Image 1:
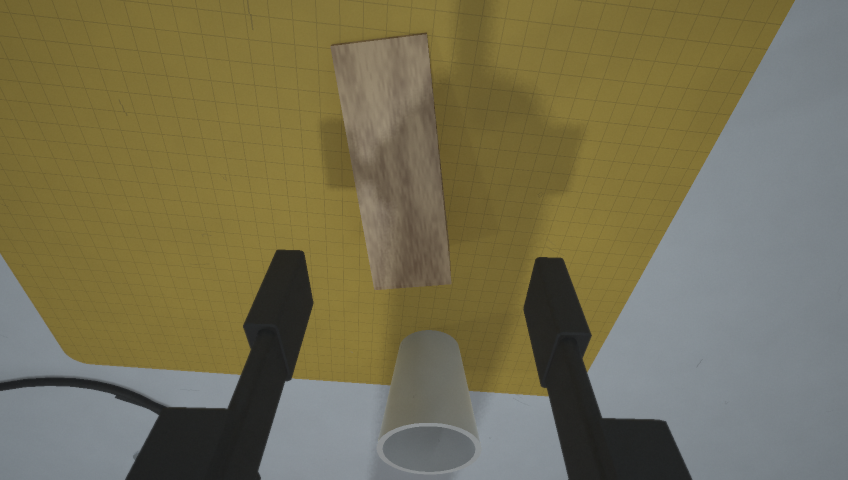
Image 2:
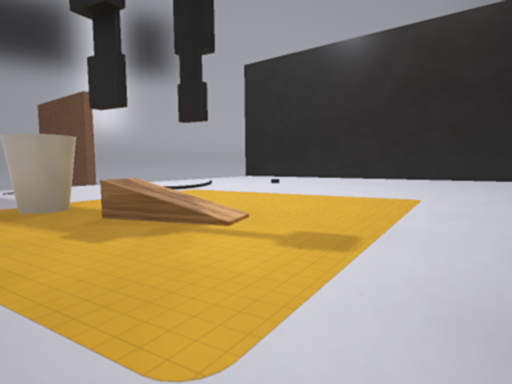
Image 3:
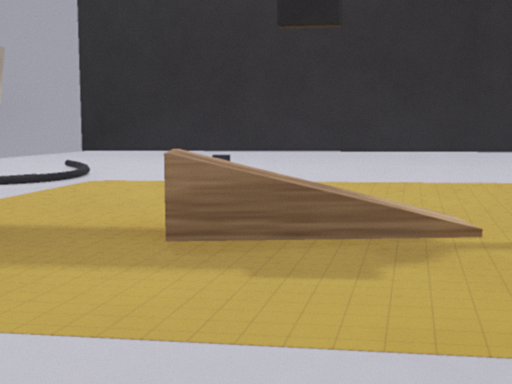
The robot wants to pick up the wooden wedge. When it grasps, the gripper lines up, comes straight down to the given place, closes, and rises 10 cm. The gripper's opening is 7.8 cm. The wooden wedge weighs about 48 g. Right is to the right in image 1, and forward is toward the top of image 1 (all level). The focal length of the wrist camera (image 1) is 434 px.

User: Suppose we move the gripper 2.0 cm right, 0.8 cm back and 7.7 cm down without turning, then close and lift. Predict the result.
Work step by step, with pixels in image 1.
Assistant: Open fingertips: (385, 185) and (539, 189)
Their height above the table: 0.4 cm
Way in: a finger hits the wooden wedge at (379, 228).
Answer: A finger hits the wooden wedge on the way in.

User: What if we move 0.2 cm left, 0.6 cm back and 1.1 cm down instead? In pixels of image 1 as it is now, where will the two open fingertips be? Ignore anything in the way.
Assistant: (312, 270) and (515, 276)

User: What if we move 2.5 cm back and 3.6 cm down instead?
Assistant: (335, 265) and (506, 270)
